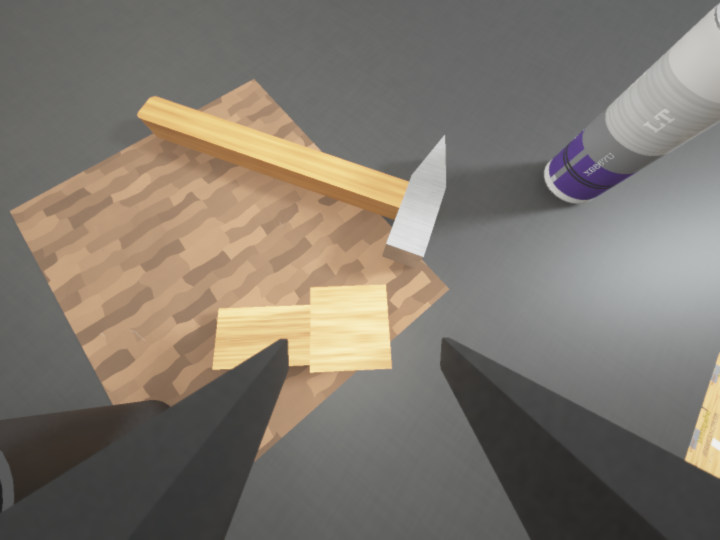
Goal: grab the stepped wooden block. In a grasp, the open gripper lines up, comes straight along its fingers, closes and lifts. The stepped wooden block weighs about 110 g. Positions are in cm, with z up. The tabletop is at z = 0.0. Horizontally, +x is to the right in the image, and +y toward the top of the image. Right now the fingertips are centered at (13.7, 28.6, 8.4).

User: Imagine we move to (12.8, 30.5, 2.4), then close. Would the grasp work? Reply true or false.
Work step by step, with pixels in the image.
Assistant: Open fingertips: (297, 323) and (399, 323)
Their height above the table: 2.4 cm
Way in: clear.
The fingers overlap it by 5.7 cm from their tips.
Width at the pads: 4.2 cm
Once gripped, the pads press on it head-on.
Weight: about 110 g
Center of mass: (330, 331)
The pads can hold that.
Answer: true

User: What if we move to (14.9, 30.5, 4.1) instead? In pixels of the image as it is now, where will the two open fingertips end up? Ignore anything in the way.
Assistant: (323, 320) and (435, 319)

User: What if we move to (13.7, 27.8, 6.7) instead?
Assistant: (294, 368) and (432, 367)

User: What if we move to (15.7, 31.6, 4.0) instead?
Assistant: (336, 304) and (445, 304)

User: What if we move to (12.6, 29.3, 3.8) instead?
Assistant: (289, 339) and (401, 338)
